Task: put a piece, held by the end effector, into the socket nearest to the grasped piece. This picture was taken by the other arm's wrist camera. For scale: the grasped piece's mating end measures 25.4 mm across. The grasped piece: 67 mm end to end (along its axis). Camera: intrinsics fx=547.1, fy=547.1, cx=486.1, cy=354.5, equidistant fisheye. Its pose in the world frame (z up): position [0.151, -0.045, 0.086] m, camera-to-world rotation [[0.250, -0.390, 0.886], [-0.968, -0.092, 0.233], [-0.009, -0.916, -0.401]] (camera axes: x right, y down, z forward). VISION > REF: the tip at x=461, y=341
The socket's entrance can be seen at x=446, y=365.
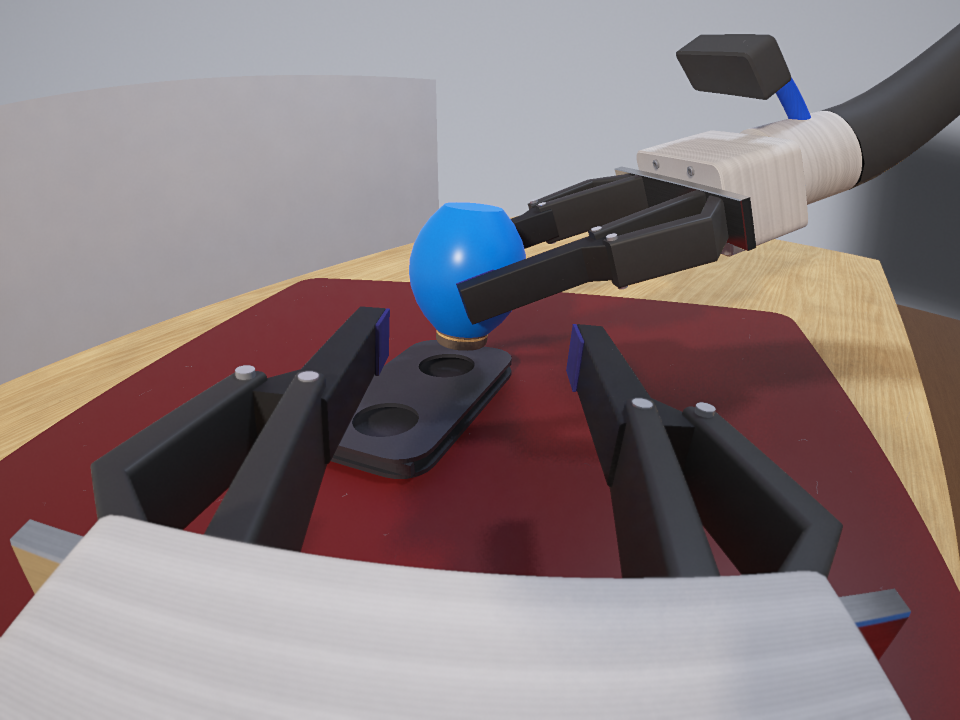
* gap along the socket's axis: 15 mm
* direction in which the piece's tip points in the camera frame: [-0.10, 0.92, 0.39]
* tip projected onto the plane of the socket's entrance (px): x=462, y=369
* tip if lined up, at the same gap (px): x=445, y=337

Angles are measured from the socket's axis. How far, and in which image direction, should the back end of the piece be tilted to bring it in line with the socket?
6° to the left

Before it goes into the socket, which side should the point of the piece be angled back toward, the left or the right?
It should be angled back toward the right.
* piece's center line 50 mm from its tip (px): x=470, y=241

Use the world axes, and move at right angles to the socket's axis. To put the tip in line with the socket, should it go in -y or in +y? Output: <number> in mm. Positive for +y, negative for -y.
9

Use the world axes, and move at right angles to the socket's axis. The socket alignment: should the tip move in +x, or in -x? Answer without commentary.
+x

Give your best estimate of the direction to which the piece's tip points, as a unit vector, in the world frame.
[-0.04, 0.10, -0.99]

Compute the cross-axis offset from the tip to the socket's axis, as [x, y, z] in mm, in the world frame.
[2.8, 9.2, 0.0]

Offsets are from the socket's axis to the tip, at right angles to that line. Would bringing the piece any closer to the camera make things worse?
Yes
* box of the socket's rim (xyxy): [418, 353, 474, 377]

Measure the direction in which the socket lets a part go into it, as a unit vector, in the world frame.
[0.00, 0.00, -1.00]
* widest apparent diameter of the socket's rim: 56 px
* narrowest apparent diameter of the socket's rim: 23 px
